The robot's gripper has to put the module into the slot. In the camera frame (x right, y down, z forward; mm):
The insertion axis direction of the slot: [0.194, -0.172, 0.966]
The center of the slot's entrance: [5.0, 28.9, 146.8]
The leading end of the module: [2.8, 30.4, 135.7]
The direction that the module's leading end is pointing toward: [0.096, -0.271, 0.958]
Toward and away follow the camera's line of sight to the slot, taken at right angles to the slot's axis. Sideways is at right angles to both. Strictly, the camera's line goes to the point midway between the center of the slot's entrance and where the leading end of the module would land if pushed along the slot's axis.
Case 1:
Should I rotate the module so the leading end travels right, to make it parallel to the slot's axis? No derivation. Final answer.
yes
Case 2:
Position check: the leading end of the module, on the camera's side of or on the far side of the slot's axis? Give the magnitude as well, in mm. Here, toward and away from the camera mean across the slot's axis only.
0 mm
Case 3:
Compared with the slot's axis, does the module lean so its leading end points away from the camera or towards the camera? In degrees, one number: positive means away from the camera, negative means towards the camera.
-3
